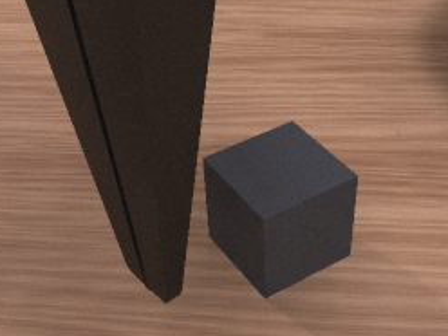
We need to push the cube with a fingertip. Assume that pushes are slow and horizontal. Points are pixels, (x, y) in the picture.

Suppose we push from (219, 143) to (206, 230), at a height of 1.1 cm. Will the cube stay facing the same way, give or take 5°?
No.

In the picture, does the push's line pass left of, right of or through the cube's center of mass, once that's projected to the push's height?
Left of it

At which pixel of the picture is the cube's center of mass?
(278, 208)

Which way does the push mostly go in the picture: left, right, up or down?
down
